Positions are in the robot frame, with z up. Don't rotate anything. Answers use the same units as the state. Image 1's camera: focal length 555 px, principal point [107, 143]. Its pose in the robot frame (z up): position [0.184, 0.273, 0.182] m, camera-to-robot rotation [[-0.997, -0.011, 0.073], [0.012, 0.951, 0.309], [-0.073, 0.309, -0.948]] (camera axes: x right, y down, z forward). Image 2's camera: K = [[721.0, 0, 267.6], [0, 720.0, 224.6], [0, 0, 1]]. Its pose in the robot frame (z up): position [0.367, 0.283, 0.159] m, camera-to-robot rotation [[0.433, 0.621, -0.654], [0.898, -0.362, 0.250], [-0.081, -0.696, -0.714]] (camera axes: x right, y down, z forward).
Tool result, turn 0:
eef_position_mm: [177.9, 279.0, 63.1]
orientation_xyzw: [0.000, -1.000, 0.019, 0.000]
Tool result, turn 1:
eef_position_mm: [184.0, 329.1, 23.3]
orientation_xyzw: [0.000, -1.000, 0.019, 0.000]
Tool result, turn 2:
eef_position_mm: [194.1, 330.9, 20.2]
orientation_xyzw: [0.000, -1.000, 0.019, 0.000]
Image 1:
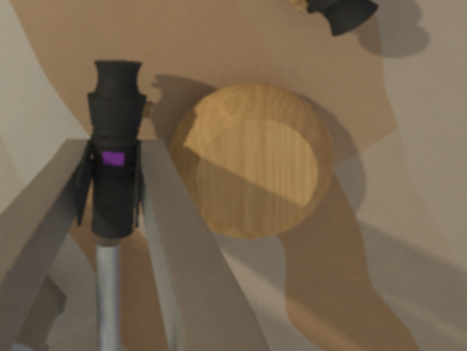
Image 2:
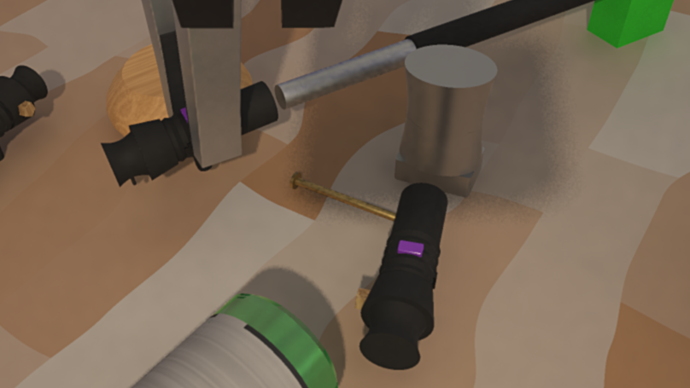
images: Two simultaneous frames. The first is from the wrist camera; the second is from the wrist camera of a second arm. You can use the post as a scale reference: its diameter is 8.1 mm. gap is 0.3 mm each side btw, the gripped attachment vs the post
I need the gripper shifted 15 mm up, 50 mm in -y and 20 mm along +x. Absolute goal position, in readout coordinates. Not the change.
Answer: [214.1, 280.9, 35.2]

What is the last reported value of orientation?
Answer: [0.000, -1.000, 0.019, 0.000]

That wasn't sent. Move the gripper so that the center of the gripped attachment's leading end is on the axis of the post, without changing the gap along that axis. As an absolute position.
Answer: [195.5, 330.9, 21.2]
